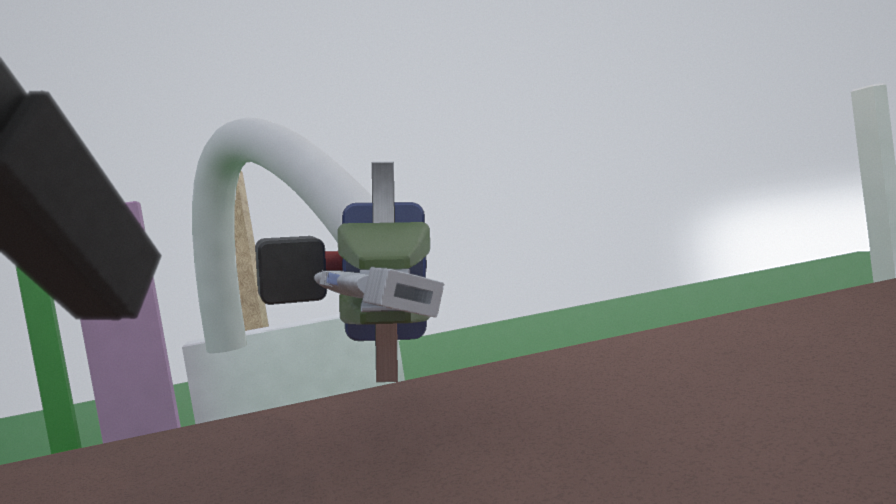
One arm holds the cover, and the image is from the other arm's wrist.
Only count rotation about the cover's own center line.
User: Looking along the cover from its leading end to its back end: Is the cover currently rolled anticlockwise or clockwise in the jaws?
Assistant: Clockwise
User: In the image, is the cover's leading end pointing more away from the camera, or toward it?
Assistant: Toward
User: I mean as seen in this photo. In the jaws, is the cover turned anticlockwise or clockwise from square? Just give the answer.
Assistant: Clockwise
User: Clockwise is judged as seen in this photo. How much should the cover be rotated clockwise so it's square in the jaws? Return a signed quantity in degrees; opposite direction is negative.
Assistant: -16
